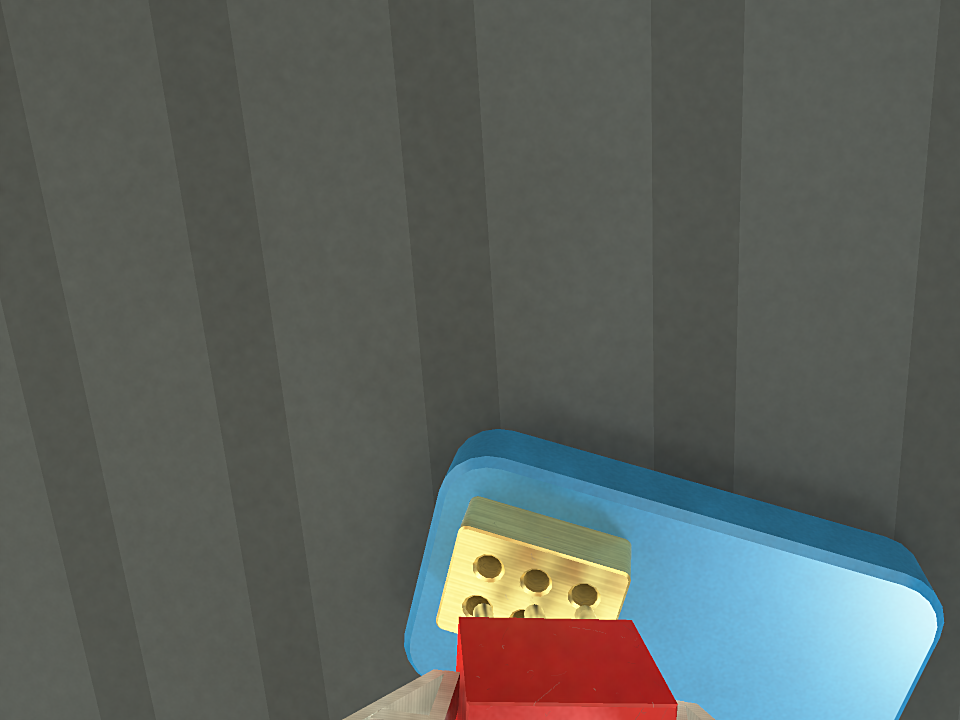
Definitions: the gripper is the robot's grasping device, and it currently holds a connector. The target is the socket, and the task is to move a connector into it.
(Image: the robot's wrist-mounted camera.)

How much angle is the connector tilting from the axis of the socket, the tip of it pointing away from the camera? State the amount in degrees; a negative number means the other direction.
12
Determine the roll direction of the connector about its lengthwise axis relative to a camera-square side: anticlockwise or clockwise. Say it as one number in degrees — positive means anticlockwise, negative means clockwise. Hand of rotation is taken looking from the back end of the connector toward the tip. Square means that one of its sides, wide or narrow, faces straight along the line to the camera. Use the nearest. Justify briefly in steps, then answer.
Across its tip, its midline runs from (474, 636) to (589, 638)
Square to the camera, that would run from (476, 653) to (588, 622)
So it's rolled about 18° clockwise
Answer: -18
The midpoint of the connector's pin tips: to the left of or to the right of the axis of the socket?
Right
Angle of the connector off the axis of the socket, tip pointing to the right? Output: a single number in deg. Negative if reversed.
-12
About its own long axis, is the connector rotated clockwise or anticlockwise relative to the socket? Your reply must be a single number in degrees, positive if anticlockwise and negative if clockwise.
11
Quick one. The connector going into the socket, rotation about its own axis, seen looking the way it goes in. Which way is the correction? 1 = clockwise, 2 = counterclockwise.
1
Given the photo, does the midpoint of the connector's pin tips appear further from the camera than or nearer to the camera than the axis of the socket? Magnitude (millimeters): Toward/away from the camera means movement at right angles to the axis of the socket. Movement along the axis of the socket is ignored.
2.1 mm further
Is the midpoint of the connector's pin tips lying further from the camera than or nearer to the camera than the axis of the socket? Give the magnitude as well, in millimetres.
2.1 mm further
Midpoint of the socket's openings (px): (530, 602)
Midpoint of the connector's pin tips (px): (532, 637)
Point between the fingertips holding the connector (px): (561, 704)
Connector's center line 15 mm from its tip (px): (545, 686)
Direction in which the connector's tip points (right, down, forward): [-0.07, -0.14, 0.99]
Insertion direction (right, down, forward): [0.17, -0.31, 0.94]
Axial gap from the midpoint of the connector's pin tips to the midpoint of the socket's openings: 6.0 mm
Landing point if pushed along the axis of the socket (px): (536, 615)
